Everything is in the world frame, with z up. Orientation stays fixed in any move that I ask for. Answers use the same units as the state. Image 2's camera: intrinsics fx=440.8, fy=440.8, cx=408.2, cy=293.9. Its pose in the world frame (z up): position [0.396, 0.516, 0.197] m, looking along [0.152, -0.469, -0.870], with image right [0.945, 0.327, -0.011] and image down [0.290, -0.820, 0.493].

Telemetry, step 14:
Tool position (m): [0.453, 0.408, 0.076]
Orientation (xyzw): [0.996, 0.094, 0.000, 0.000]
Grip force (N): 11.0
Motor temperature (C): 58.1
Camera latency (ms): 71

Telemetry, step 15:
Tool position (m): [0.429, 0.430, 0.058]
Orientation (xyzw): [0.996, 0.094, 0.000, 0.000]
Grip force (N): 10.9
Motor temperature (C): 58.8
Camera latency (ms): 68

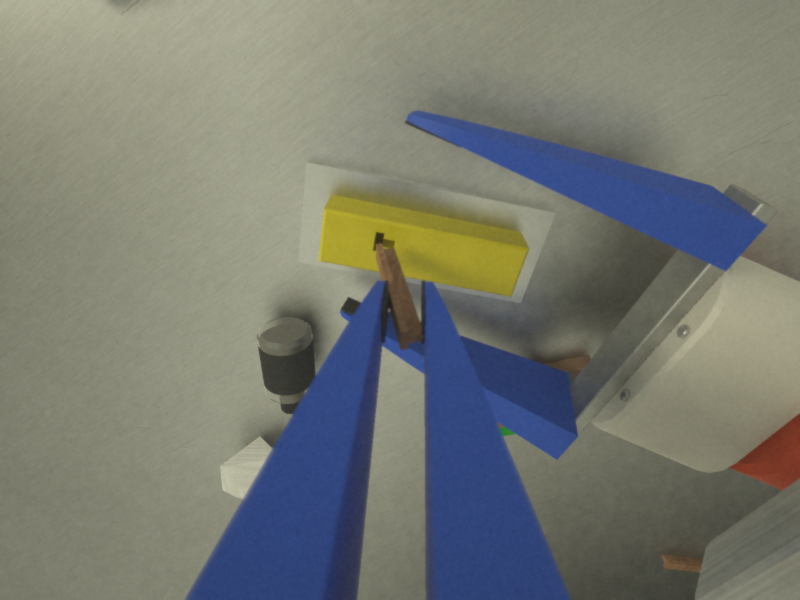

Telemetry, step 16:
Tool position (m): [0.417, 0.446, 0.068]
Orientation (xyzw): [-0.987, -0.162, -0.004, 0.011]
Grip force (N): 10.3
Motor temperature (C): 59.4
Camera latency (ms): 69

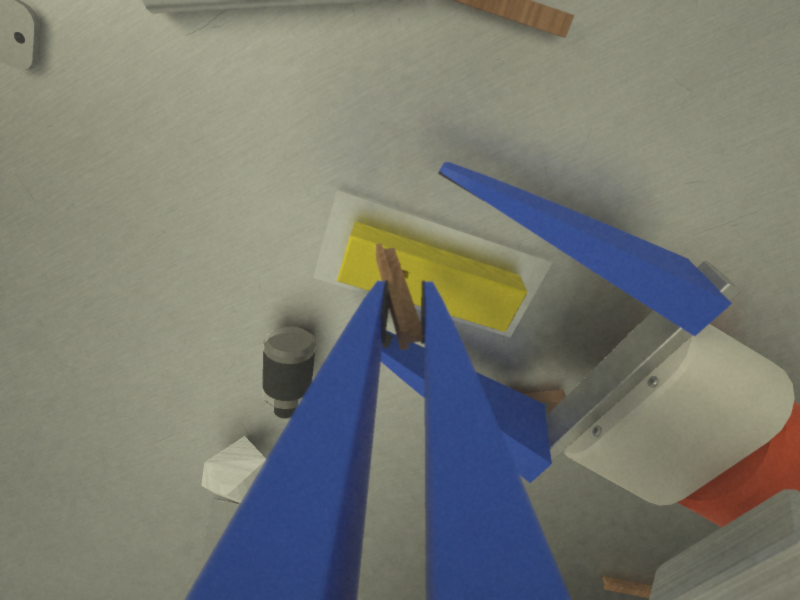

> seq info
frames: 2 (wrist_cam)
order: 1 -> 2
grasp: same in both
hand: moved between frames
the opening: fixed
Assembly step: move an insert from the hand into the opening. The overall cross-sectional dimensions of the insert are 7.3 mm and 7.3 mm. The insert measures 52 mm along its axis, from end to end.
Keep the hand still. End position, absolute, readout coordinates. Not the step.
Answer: [0.417, 0.446, 0.068]
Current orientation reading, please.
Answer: [-0.987, -0.162, -0.004, 0.011]
